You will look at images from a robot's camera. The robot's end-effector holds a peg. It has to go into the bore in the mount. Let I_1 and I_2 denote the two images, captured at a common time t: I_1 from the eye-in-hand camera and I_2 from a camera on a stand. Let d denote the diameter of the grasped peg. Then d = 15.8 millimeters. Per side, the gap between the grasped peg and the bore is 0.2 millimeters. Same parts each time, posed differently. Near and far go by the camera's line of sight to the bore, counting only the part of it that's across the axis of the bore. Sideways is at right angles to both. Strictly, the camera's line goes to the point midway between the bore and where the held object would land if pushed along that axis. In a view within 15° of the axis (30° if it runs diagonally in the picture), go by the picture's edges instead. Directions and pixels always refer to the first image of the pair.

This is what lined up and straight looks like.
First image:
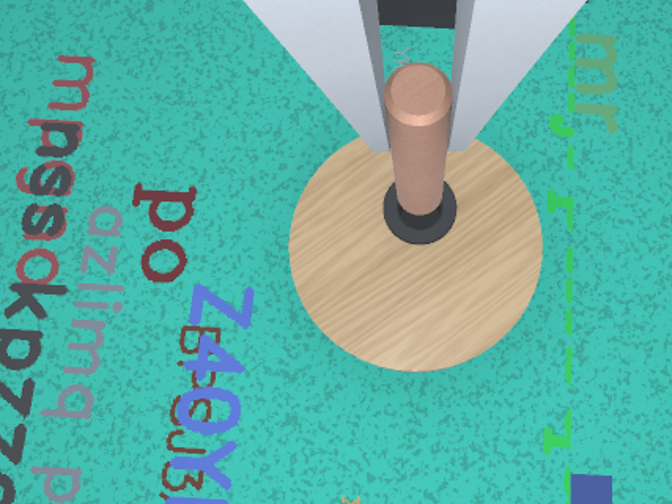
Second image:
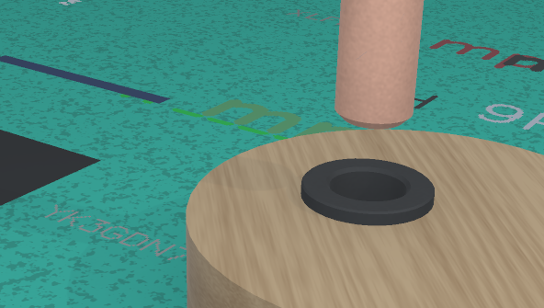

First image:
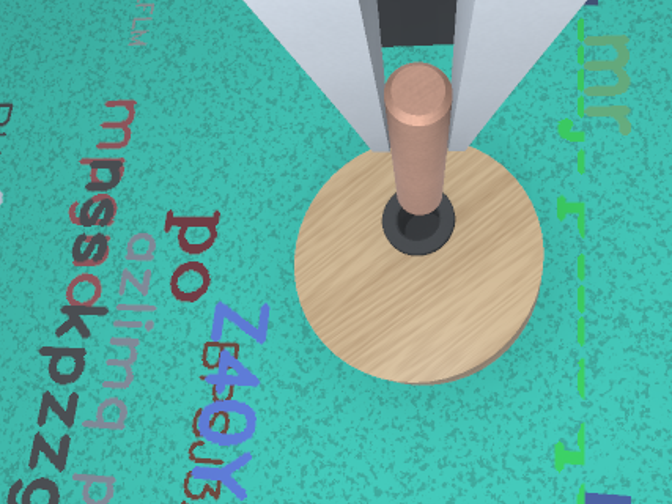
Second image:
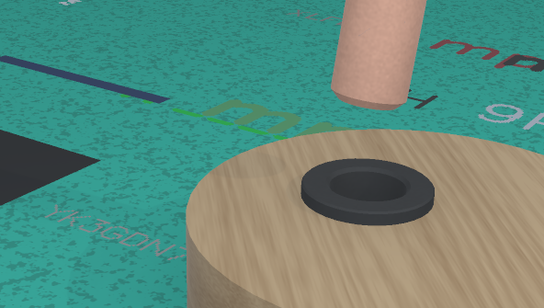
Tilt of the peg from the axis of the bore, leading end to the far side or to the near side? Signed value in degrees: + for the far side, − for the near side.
7
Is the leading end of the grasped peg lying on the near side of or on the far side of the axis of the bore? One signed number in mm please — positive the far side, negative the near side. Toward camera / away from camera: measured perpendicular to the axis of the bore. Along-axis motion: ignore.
1.3
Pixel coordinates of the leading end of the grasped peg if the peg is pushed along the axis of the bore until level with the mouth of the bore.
[426, 210]
